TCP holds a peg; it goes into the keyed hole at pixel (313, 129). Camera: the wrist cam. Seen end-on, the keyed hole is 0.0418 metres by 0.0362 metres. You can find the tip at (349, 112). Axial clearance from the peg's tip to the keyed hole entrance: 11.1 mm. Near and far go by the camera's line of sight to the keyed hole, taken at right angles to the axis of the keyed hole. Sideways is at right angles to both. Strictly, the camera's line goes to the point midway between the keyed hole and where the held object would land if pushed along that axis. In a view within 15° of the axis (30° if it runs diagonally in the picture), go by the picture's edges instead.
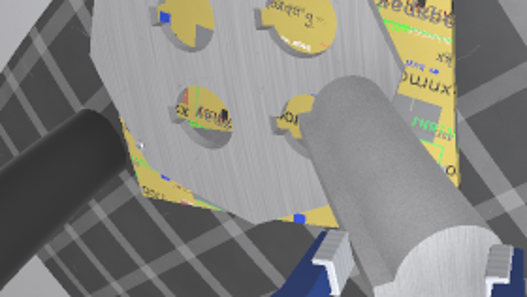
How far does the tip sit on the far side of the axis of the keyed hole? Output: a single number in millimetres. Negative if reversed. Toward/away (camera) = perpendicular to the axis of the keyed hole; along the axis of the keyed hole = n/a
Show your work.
Tip at (349, 112), keyed hole at (313, 129)
Gap along the axis ≈ 11.1 mm
Pushed straight in, it lands at (357, 102)
Its miss has a component of 48.7 px toward the camera
Scale that way ≈ 1.75 px/mm
Offset = 48.7 / 1.75 = 27.8 mm
Final answer: -27.8
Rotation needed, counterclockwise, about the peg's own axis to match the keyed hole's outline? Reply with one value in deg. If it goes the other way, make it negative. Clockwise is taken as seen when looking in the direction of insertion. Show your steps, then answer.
Across its tip, its midline runs from (304, 122) to (392, 103)
Matched to the keyed hole, that would run from (304, 122) to (392, 103)
So it's rolled about 0°
Final answer: 0
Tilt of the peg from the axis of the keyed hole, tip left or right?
Left
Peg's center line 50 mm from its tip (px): (384, 171)
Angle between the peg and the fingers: 34°
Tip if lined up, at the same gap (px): (304, 140)
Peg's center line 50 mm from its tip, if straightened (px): (305, 172)
